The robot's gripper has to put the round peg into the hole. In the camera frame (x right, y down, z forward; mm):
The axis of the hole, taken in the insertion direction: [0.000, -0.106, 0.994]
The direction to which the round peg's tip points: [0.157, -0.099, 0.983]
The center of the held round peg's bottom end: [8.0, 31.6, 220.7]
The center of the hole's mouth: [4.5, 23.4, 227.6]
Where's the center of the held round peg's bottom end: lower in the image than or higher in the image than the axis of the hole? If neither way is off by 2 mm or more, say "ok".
lower

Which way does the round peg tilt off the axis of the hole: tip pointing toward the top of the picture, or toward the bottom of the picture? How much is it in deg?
0°

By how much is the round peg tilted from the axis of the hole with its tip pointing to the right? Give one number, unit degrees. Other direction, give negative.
9

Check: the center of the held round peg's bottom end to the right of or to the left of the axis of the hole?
right
